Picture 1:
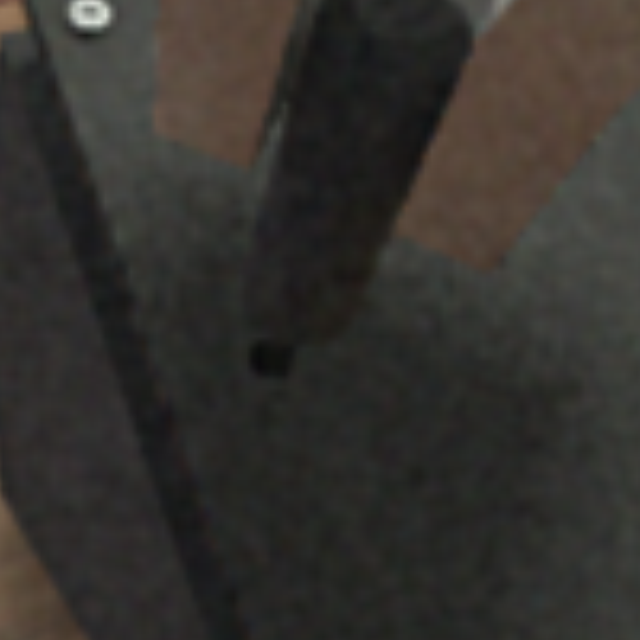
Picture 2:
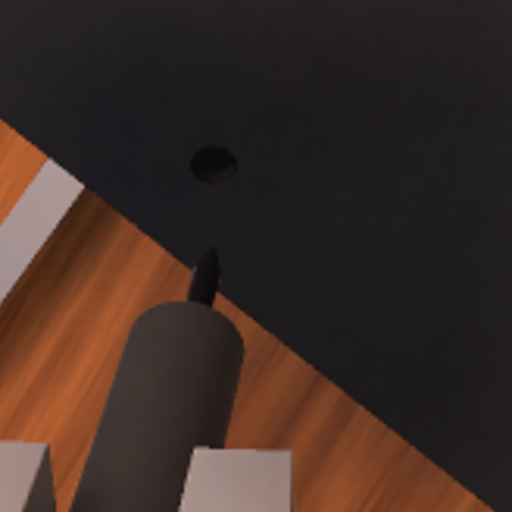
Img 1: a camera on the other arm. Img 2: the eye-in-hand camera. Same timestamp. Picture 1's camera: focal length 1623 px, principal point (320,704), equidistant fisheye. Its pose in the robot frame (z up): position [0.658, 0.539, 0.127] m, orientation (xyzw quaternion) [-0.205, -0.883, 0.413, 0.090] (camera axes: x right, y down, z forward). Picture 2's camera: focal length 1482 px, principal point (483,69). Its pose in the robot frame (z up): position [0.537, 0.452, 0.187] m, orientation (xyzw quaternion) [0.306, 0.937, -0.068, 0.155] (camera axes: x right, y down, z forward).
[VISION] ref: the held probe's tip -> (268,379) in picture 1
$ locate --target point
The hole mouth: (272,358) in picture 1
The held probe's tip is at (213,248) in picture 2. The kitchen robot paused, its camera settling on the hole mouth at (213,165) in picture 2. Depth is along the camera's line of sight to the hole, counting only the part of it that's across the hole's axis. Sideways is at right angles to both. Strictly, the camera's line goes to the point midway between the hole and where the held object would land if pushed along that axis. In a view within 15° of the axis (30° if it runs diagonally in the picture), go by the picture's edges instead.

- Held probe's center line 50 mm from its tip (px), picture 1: (394,29)
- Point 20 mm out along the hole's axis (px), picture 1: (330,266)
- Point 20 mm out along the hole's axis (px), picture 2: (203,289)
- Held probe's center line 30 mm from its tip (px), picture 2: (155,459)
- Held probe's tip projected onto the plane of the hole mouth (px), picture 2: (216,210)
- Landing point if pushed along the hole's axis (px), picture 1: (251,405)

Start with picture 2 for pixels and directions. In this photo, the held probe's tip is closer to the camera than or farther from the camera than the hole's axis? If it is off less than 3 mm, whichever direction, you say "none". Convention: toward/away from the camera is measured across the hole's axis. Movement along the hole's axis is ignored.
Farther

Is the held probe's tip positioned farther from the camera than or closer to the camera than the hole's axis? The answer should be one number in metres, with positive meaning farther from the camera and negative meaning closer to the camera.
+0.0054

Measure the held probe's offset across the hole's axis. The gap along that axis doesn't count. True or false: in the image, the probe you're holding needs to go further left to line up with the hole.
True

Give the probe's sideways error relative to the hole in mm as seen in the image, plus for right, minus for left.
+0.7 mm

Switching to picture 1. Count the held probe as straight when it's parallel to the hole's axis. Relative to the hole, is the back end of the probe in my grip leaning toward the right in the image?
No

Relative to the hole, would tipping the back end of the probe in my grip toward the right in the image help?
Yes
